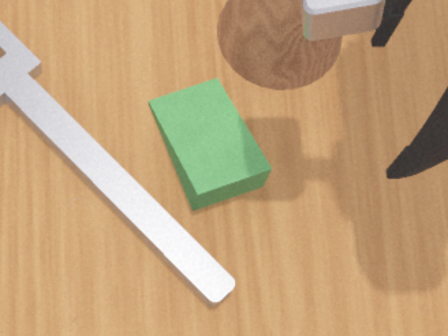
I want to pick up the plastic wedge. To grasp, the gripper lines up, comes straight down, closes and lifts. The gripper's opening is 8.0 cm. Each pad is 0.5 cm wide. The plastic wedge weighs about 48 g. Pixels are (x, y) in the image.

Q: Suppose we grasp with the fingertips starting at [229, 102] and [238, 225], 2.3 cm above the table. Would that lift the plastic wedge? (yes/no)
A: no
